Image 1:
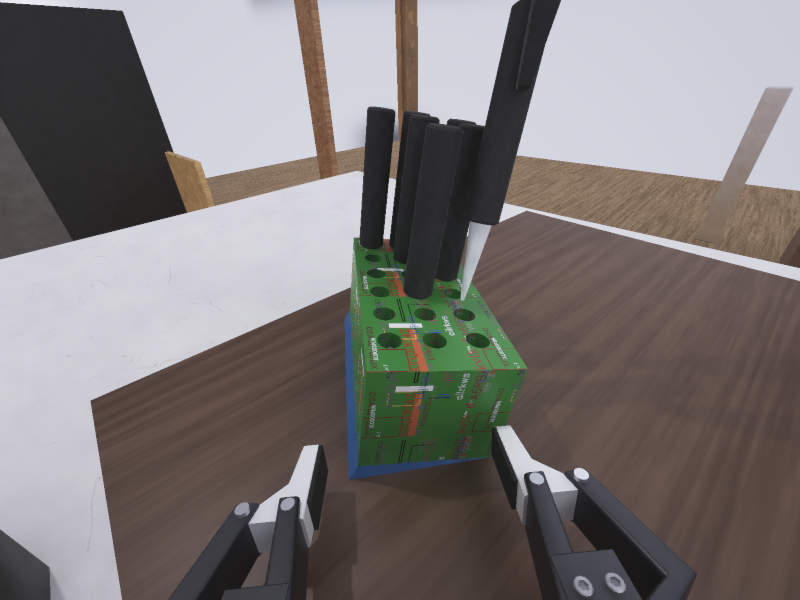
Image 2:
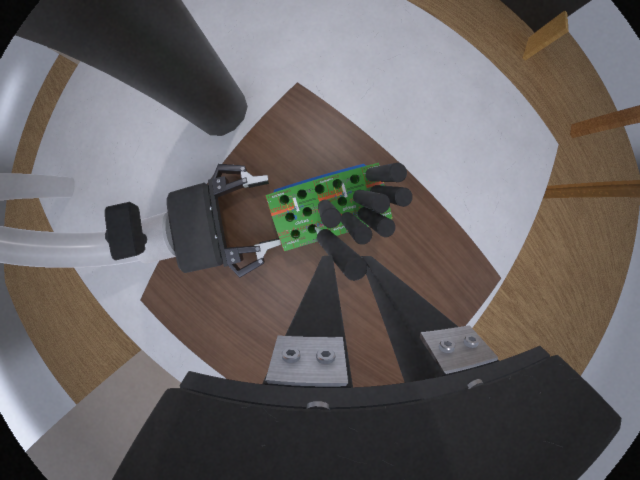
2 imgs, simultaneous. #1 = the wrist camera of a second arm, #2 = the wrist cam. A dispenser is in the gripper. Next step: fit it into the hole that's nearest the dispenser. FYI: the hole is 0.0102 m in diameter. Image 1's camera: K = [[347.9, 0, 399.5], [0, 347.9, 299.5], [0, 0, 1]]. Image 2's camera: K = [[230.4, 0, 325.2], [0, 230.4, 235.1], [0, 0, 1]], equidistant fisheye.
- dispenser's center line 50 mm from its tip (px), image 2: (328, 241)
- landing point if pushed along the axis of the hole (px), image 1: (459, 309)
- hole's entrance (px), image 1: (464, 314)

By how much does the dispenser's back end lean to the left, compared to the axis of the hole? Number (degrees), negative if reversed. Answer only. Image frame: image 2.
-11
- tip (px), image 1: (462, 299)
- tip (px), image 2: (315, 227)
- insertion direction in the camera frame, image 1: [-0.12, 0.84, 0.52]
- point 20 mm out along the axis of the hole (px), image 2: (312, 233)

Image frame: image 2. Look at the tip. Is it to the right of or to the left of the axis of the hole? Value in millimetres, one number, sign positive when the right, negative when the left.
3.5

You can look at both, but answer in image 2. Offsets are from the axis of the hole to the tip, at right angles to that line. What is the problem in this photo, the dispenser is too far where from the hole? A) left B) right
B
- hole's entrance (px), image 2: (312, 228)

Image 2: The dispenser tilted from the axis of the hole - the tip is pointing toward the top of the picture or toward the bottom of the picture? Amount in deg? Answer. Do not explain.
up, 1 deg

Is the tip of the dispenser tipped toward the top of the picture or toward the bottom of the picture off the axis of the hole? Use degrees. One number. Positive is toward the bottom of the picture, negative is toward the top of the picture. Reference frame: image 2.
-1
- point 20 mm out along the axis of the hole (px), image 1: (474, 277)

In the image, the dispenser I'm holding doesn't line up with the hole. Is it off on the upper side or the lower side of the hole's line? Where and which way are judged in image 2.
upper

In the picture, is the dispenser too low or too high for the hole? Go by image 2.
It's too high in the picture.
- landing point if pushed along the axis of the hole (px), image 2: (315, 226)
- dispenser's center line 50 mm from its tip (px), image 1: (488, 189)

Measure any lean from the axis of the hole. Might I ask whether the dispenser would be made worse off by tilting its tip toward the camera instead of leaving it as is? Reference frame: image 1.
Yes

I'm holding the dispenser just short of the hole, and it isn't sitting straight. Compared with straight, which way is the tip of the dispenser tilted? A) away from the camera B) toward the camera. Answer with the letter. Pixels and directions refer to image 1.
B
